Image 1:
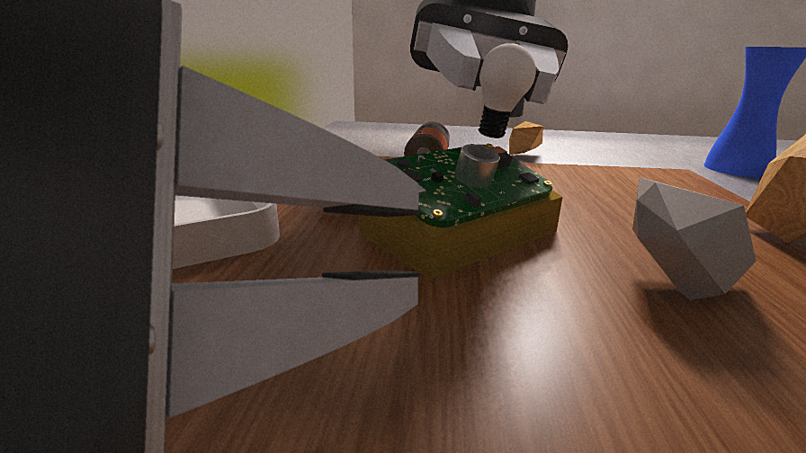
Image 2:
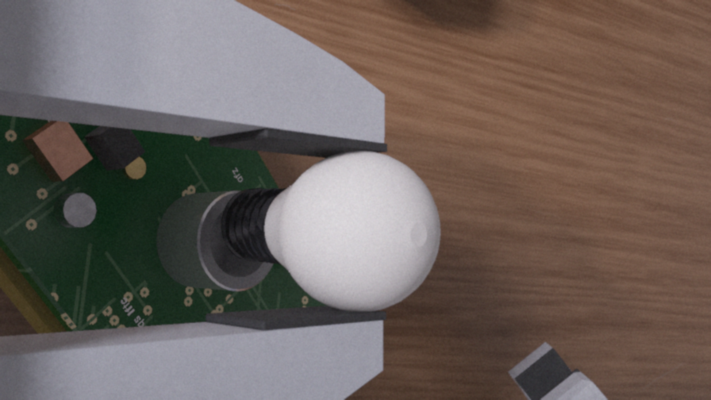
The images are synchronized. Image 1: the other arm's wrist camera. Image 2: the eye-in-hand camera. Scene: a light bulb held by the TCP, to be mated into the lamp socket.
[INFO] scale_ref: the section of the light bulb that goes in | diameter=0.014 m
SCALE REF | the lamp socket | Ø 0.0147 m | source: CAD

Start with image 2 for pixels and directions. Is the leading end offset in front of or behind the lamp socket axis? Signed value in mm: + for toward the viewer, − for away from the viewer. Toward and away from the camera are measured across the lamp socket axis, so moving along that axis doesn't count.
4.9
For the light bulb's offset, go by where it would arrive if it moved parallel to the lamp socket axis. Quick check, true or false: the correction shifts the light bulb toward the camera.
False
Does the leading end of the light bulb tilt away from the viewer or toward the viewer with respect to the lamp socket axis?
Away
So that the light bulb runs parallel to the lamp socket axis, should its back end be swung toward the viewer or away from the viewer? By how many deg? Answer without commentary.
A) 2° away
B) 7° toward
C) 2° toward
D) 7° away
A
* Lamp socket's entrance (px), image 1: (480, 152)
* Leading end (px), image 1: (491, 133)
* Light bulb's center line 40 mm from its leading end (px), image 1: (512, 50)
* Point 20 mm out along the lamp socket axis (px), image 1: (492, 115)
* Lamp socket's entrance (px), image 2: (240, 240)
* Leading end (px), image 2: (249, 224)
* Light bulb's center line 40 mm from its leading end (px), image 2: (404, 234)
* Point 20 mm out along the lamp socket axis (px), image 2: (306, 241)
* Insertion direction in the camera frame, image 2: [-0.71, 0.03, 0.70]
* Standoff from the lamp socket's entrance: 9.3 mm
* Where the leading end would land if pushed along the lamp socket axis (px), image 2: (220, 224)
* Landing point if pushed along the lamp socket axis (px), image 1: (485, 149)
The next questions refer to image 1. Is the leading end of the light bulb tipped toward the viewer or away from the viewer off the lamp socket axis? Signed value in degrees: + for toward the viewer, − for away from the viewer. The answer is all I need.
1
